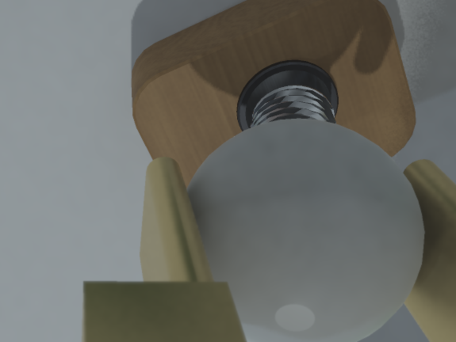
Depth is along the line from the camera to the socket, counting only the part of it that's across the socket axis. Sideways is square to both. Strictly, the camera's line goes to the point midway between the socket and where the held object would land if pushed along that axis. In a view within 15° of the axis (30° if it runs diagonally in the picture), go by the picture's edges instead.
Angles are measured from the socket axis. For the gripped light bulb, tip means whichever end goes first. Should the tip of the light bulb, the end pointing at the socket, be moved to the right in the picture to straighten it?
No

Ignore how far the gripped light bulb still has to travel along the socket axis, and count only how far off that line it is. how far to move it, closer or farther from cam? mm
closer, 0.9 mm
